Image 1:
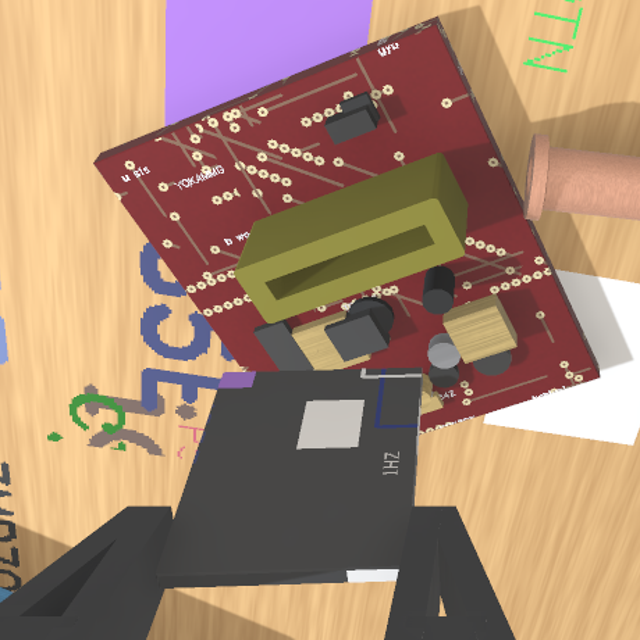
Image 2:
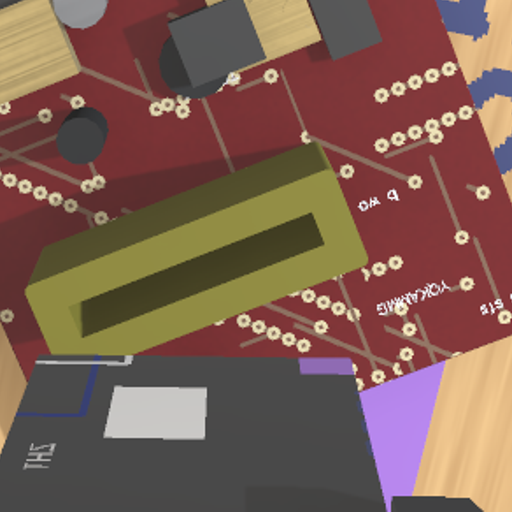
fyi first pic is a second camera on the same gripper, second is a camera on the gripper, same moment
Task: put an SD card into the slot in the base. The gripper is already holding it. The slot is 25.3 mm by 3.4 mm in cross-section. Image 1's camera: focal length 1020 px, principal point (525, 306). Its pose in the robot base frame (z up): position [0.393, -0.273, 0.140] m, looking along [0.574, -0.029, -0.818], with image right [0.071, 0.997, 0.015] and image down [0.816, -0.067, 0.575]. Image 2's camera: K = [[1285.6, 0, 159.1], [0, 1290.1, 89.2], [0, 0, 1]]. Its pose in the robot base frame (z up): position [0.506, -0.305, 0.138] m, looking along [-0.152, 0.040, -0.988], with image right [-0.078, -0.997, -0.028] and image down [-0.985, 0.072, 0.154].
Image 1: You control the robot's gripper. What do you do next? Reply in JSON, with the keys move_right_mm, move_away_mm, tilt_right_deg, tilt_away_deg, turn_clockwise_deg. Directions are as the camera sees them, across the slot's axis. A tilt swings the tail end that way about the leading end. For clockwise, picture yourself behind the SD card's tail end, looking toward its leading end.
{"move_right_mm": -0.2, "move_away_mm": -0.3, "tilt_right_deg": -1, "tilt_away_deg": 2, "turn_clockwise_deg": -22}
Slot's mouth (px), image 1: (348, 263)
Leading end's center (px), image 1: (324, 375)
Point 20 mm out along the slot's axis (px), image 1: (328, 348)
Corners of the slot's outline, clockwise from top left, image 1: (264, 282), (424, 224), (435, 244), (276, 300)
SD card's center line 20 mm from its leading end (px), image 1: (300, 490)
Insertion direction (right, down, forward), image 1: [-0.01, -0.57, 0.82]
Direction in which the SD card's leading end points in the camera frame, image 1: [-0.04, -0.55, 0.83]
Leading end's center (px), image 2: (193, 368)
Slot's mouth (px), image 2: (195, 275)
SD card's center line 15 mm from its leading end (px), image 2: (187, 457)
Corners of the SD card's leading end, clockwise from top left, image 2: (39, 353), (350, 357), (350, 383), (39, 378)
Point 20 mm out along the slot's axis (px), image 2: (195, 349)
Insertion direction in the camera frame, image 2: [0.03, -0.15, 0.99]
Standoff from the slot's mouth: 25.0 mm
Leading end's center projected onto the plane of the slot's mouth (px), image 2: (194, 272)
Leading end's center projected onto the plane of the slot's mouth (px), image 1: (349, 265)
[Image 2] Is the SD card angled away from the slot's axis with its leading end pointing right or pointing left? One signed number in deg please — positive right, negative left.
2
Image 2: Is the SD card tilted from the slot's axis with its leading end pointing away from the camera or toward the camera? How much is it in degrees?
Toward, 1°
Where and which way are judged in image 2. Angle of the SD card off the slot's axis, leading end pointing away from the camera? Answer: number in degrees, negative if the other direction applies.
-1
